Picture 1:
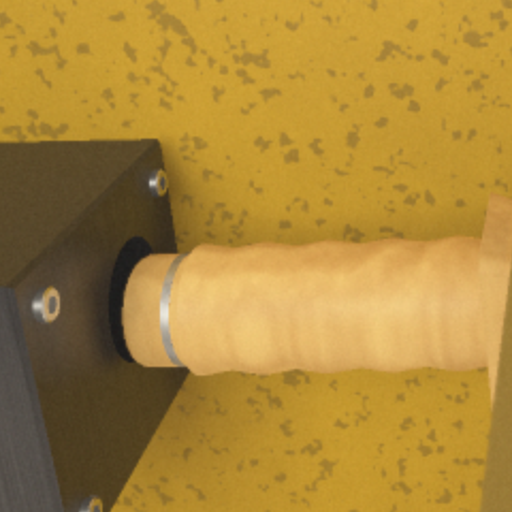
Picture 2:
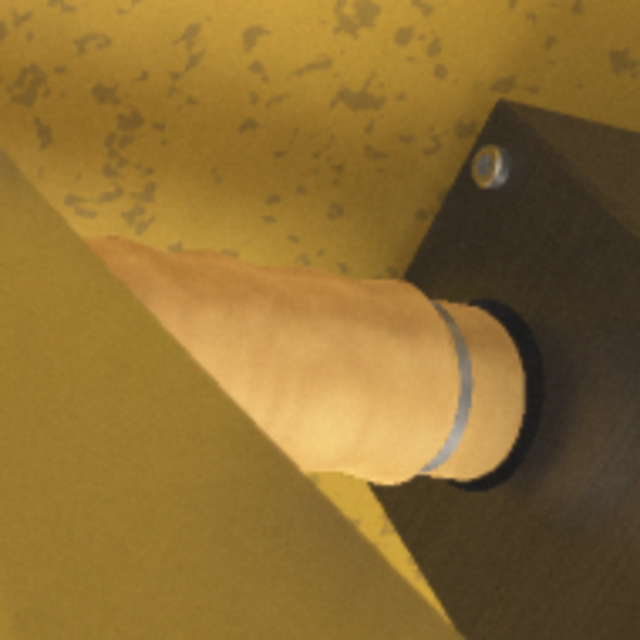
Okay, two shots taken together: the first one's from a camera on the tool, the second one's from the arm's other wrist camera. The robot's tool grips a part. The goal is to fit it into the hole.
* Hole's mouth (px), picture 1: (135, 298)
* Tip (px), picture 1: (148, 310)
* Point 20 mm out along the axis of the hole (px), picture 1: (266, 296)
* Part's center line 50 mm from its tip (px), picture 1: (481, 302)
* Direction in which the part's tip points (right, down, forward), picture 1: [-0.99, 0.05, 0.12]
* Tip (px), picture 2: (467, 392)
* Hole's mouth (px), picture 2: (476, 393)
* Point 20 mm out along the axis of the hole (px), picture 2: (289, 353)
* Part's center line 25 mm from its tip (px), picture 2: (229, 358)
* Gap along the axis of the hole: 2.4 mm
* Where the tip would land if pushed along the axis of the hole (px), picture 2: (490, 397)
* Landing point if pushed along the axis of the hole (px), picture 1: (132, 310)
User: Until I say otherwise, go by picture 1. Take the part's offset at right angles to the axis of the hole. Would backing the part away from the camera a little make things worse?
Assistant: No
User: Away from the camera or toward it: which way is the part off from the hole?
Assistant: toward
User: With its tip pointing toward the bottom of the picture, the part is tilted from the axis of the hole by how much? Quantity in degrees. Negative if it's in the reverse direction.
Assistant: 1
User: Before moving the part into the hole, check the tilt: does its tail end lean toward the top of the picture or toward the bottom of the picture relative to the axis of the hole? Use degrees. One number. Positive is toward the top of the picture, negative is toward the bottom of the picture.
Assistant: 1
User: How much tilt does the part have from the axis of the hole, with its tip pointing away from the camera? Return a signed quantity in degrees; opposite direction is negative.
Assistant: 4
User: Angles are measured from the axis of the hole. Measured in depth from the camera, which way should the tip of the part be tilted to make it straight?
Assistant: Toward the camera
